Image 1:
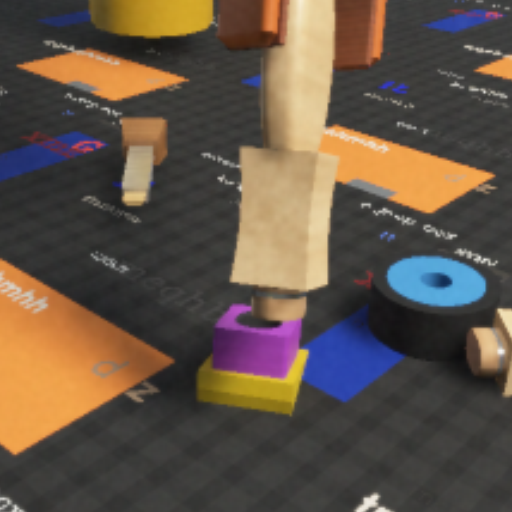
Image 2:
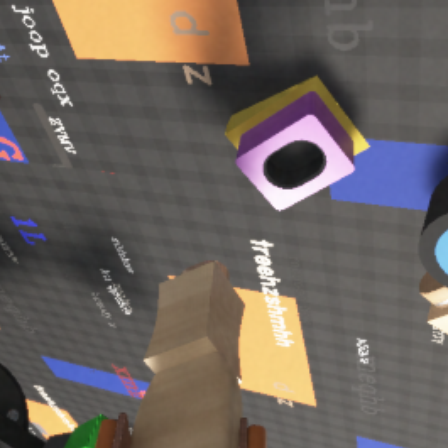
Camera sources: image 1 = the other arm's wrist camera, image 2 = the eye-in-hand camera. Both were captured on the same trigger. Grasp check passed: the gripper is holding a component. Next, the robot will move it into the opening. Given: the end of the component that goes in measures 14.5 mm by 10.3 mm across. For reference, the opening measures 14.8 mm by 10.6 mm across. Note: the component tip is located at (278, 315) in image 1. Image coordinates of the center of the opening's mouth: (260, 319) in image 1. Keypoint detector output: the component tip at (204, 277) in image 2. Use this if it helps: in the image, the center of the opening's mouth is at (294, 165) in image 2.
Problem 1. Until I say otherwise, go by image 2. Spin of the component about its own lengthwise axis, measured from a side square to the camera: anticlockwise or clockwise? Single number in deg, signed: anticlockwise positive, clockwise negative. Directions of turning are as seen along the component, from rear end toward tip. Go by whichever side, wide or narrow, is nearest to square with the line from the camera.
36
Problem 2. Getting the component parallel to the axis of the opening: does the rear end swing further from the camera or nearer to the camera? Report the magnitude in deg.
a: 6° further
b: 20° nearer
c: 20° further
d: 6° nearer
a
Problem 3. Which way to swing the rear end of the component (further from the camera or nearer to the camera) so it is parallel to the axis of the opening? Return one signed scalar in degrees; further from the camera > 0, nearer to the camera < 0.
6
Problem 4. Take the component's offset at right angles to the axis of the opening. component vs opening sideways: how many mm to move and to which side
18.3 mm, right
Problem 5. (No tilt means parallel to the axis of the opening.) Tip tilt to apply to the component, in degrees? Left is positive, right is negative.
-4°
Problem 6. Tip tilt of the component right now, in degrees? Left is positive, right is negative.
+4°
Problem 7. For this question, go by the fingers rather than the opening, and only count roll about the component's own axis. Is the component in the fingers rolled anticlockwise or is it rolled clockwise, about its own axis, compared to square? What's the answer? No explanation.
anticlockwise
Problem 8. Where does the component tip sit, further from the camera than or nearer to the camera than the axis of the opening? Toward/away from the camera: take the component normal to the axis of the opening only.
further
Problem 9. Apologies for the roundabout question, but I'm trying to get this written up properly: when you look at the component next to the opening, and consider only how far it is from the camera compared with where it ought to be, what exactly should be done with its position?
Move it closer to the camera
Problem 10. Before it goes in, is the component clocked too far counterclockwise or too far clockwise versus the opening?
clockwise
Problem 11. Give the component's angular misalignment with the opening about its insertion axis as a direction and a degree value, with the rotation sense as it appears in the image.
clockwise 9 deg
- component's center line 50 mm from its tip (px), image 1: (297, 75)
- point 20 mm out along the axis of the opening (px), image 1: (266, 244)
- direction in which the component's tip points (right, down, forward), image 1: [-0.08, 0.99, 0.15]
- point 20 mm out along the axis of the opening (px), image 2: (289, 216)
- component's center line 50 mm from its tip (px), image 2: (186, 424)
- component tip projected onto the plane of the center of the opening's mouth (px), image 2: (210, 248)
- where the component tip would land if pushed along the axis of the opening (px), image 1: (273, 367)
